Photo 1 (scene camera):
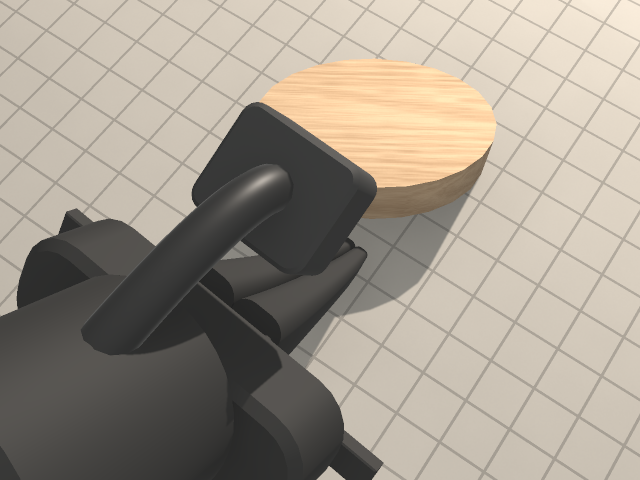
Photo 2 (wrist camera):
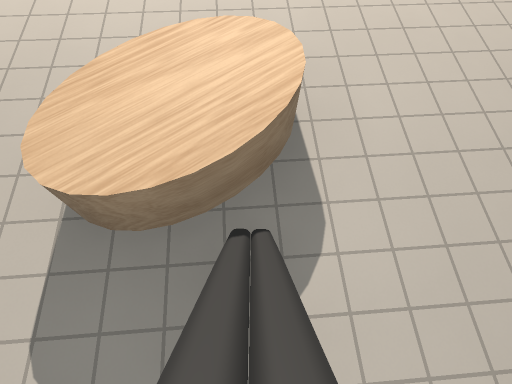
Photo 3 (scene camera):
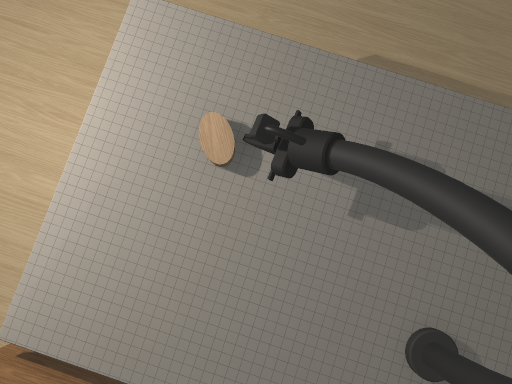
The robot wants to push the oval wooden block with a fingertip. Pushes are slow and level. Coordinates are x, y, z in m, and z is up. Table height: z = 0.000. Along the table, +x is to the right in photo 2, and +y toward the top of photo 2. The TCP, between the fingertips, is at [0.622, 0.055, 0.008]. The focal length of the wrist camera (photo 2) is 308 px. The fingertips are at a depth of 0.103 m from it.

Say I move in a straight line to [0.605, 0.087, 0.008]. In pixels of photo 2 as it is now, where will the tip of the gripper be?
[205, 162]

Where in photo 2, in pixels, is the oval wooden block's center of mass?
[184, 118]

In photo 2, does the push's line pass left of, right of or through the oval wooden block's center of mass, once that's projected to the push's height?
Through it

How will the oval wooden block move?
It slides along with almost no turn.

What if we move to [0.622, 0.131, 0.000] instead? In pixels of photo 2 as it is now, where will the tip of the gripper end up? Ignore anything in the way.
[251, 93]

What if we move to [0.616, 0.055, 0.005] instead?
[232, 247]
